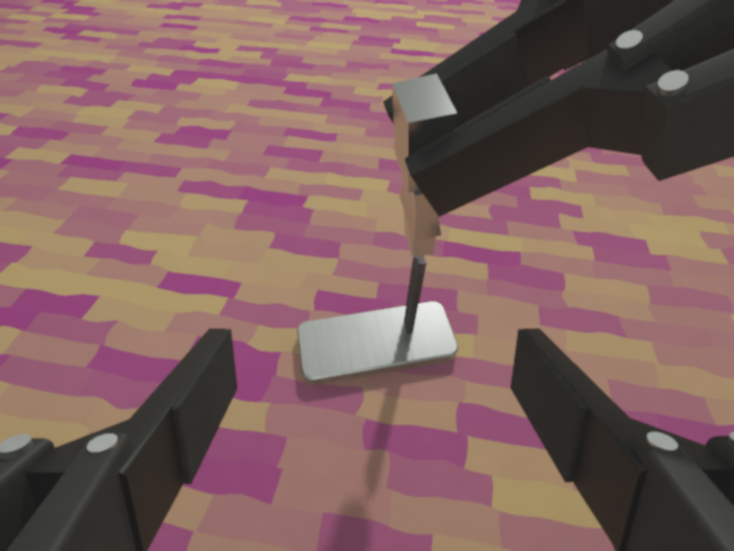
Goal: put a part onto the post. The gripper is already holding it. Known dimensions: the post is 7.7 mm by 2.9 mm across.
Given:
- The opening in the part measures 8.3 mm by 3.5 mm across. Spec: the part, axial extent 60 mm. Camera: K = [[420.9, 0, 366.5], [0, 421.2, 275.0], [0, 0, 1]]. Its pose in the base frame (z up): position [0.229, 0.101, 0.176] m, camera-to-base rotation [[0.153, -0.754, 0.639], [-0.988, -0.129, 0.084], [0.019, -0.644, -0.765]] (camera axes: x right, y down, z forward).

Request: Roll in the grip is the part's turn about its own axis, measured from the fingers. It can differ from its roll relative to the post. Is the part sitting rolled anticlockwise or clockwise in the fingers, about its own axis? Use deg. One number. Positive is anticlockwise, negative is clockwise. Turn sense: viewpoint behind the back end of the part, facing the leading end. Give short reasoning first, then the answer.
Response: Across its leading end, its midline runs from [408, 244] to [429, 240]
Square in the fingers, that would run from [408, 244] to [429, 239]
So it's rolled about 0°
=> 0
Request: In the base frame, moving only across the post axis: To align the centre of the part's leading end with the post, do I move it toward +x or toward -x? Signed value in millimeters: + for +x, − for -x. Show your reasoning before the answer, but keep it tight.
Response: Move to the right ≈ 1.3 mm, along [-0.05, -1.00, 0.00]
Move further from the camera ≈ 0.5 mm, along [1.00, -0.05, 0.00]
x: 1.3 × -0.05 + 0.5 × 1.0 = 0.4 mm
=> 0.4
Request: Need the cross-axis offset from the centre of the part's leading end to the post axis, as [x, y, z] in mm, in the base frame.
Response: [0.4, -1.3, 0.0]
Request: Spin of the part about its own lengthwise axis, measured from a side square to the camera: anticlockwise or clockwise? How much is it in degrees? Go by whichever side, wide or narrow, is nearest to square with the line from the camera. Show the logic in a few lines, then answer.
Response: Across its leading end, its midline runs from [408, 244] to [429, 240]
Square to the camera, that would run from [407, 242] to [430, 242]
So it's rolled about 16° anticlockwise
=> 16° anticlockwise
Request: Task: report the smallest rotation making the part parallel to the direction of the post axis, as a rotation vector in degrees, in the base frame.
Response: [5, 8, 0]
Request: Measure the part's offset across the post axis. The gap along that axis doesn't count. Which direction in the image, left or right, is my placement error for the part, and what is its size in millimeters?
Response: Left, 1.3 mm
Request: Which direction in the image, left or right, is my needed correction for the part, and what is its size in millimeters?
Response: Right, 1.3 mm
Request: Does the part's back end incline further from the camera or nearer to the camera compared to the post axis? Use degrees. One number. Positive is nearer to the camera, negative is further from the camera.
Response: 8
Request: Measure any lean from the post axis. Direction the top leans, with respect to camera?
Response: Toward the camera.
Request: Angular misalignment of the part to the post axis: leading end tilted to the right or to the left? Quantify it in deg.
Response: 5° right
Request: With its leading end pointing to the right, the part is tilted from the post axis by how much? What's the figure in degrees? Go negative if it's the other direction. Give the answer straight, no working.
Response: 5
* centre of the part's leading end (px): [419, 242]
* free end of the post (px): [420, 256]
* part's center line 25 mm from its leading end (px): [420, 195]
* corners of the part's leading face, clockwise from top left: [403, 231], [425, 226], [434, 253], [412, 258]
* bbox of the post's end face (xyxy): [414, 248, 426, 264]
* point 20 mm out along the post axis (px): [426, 217]
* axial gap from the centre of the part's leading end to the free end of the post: 7.8 mm
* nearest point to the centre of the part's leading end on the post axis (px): [422, 242]
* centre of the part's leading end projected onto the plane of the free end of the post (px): [416, 256]
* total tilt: 9°
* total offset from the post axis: 1.4 mm
